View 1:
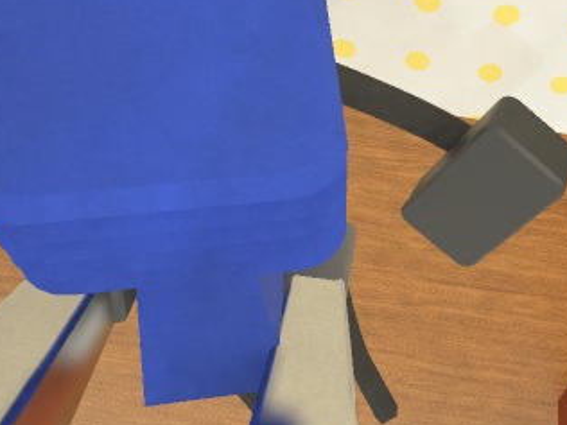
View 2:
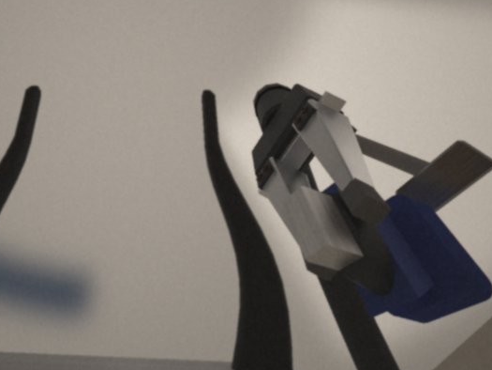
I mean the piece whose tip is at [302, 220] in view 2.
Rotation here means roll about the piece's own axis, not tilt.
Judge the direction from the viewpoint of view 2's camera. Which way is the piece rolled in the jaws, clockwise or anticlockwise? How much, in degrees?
Clockwise, 15°
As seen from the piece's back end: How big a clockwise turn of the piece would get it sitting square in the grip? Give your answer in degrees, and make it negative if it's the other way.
15
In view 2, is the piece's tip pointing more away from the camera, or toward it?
Toward
